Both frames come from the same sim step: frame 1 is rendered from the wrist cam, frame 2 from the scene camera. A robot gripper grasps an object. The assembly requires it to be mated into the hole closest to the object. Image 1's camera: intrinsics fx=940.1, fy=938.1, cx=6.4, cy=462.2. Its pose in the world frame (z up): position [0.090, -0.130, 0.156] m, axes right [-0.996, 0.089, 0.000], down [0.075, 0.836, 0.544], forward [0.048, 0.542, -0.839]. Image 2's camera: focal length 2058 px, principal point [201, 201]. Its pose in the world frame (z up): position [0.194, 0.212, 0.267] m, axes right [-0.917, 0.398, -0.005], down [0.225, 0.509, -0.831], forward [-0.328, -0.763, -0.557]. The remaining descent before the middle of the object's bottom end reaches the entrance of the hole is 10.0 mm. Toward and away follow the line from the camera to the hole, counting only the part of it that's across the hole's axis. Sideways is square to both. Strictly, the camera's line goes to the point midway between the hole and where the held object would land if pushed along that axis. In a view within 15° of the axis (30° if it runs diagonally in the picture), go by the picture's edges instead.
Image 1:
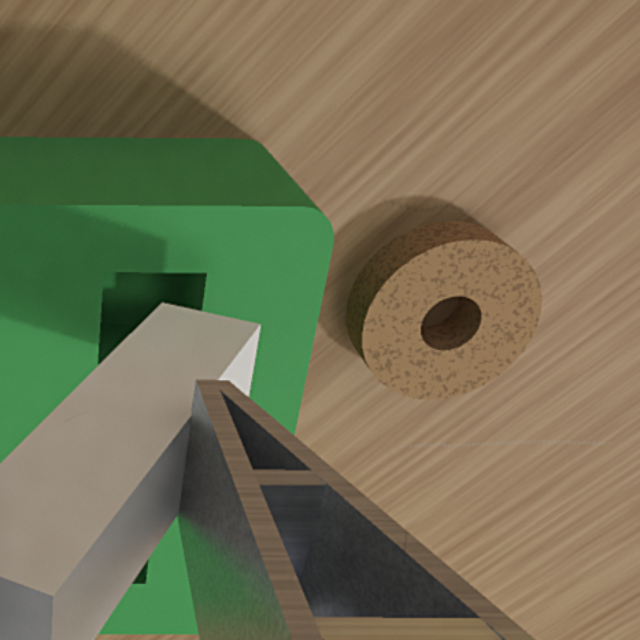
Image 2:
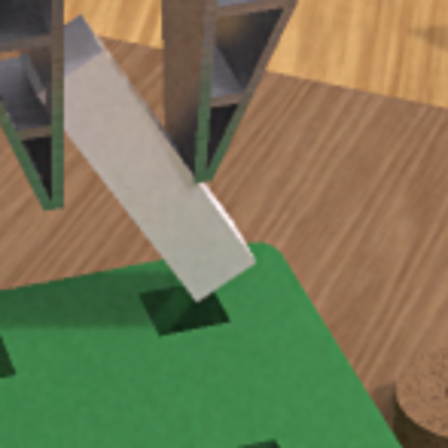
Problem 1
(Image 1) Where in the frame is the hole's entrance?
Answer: [150, 320]

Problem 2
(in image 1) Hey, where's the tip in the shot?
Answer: [204, 358]

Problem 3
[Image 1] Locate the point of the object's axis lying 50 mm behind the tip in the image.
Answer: [23, 579]

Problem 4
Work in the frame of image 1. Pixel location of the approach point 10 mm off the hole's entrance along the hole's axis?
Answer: [160, 351]

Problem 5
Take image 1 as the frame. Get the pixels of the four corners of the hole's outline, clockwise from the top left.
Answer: [103, 272], [207, 272], [195, 365], [97, 364]

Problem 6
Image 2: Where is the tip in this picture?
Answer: [215, 261]

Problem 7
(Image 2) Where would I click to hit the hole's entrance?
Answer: [184, 307]

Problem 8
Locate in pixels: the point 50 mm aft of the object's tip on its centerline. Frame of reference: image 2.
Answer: [80, 82]

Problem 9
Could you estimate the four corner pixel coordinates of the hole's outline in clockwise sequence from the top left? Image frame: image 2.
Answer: [137, 293], [207, 279], [231, 322], [159, 336]

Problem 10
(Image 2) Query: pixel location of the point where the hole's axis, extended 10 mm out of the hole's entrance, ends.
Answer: [183, 264]

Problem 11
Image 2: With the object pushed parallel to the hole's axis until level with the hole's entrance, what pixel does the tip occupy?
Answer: [215, 304]

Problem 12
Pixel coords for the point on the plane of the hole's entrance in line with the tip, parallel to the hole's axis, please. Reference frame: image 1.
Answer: [191, 326]

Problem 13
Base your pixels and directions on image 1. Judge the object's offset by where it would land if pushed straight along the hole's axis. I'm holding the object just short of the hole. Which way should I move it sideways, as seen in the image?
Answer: Left.

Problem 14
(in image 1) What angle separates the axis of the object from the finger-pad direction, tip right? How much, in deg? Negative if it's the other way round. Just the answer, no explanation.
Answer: +29

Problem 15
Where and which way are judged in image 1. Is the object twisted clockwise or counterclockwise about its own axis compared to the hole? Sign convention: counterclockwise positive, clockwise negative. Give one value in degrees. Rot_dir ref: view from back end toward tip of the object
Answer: 0

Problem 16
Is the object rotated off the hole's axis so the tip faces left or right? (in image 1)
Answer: right

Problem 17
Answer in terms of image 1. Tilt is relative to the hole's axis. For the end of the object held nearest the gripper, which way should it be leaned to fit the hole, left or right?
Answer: right

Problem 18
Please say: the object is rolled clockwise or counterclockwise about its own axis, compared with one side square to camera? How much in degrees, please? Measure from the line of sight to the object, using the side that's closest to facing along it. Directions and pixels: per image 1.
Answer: counterclockwise, 28°

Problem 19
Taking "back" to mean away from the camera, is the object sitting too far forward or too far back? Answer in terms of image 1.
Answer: too far back

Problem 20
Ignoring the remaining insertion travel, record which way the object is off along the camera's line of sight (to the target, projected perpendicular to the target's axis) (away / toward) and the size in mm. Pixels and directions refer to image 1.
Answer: Away, 3.2 mm

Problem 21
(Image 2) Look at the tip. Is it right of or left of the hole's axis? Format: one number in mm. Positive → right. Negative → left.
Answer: +5.9
